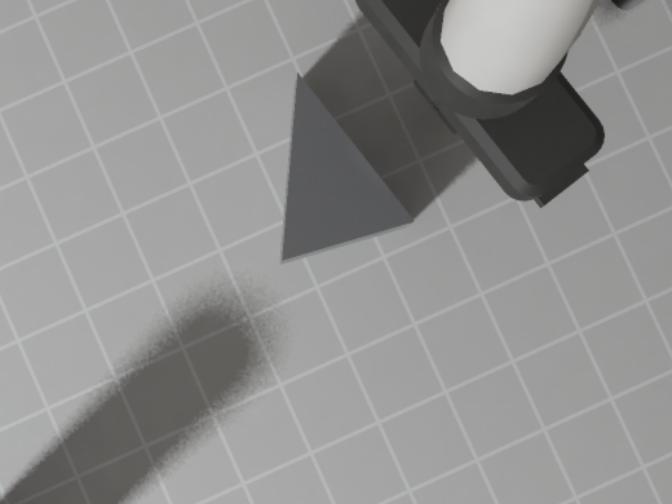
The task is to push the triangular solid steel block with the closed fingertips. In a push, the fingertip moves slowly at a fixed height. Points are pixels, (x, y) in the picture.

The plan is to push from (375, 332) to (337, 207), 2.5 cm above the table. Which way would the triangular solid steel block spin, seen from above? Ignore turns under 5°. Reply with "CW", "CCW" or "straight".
straight

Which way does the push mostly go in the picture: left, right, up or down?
up
